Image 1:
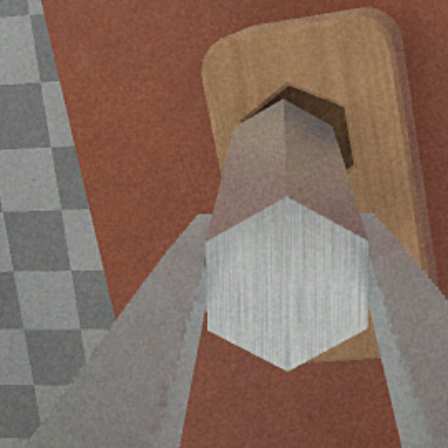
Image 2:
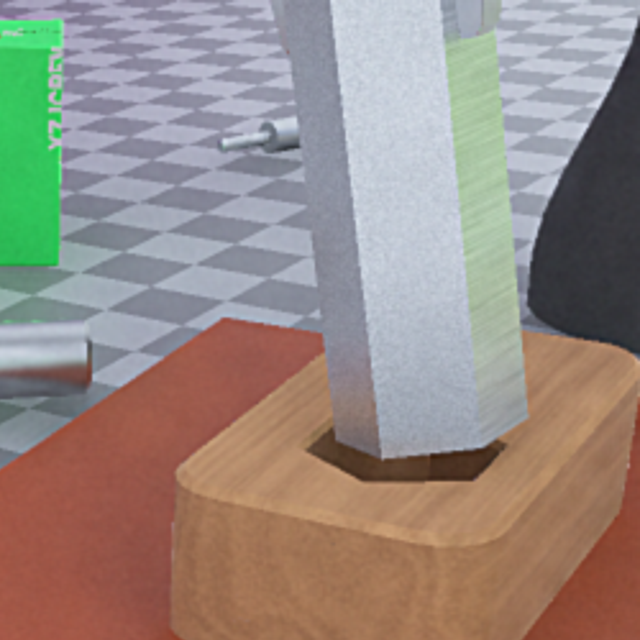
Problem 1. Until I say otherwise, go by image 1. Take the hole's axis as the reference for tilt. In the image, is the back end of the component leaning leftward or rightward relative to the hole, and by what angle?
Rightward, 12°
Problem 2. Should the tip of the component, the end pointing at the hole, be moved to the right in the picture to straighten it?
Yes
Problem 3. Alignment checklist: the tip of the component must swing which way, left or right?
right
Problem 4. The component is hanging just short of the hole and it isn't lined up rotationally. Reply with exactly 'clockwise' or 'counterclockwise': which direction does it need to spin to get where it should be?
counterclockwise
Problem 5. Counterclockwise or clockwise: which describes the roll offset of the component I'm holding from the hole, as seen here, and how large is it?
Clockwise, 10°.
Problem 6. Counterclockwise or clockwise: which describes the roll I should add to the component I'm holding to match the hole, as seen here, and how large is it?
Counterclockwise, 10°.
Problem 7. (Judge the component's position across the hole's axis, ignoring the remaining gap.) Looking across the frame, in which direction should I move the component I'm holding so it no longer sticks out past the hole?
To the right.
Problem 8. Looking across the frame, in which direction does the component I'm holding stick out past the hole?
To the left.
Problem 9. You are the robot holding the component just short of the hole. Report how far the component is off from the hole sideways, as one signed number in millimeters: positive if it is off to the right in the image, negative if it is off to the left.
-3 mm
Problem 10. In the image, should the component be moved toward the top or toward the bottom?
Top
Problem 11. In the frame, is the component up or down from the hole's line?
It's down from the line in the frame.
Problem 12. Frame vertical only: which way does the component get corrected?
Toward the top
